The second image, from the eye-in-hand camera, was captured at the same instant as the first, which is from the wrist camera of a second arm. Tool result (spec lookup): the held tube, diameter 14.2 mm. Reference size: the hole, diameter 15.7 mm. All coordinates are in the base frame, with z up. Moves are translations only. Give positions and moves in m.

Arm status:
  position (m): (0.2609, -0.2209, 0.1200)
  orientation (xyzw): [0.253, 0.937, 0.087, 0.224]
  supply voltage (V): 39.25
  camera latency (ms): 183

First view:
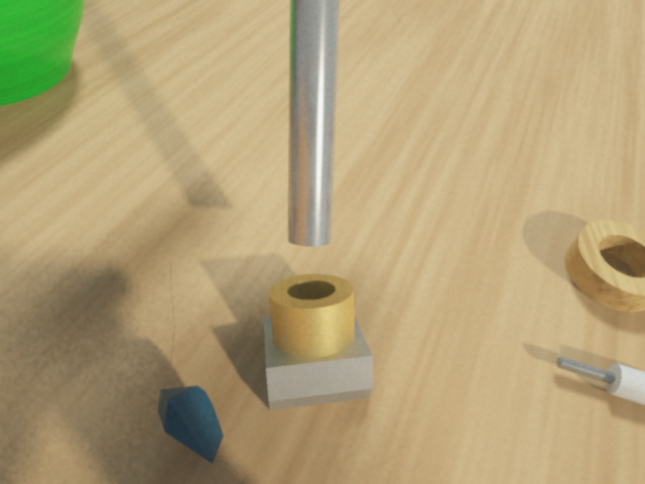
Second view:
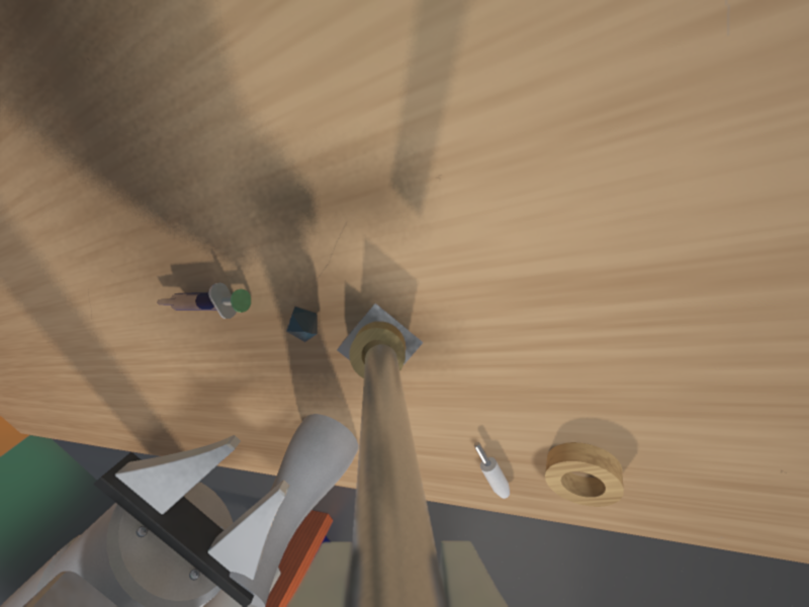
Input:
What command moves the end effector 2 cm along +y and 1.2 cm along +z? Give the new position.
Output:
(0.2609, -0.2009, 0.1320)
